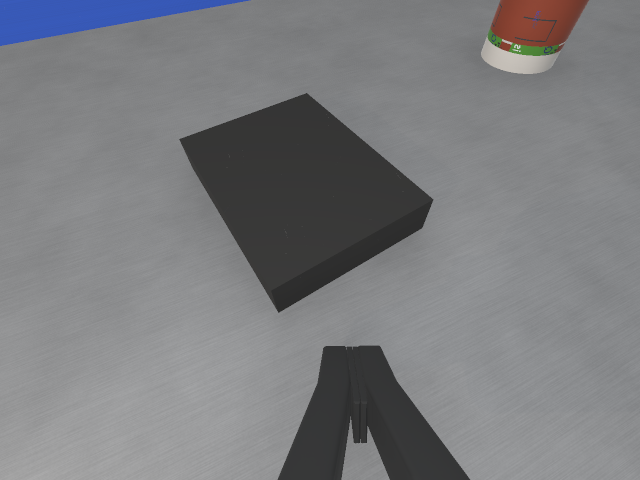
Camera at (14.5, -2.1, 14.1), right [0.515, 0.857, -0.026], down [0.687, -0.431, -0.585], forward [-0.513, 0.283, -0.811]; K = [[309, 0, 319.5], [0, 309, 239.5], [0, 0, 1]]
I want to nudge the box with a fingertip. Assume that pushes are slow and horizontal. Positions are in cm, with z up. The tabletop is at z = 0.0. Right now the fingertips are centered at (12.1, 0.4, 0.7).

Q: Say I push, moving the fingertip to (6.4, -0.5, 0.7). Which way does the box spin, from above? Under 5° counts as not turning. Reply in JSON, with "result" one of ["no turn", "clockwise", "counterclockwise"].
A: {"result": "clockwise"}

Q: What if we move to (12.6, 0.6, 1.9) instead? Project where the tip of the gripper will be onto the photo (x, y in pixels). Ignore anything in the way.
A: (365, 363)
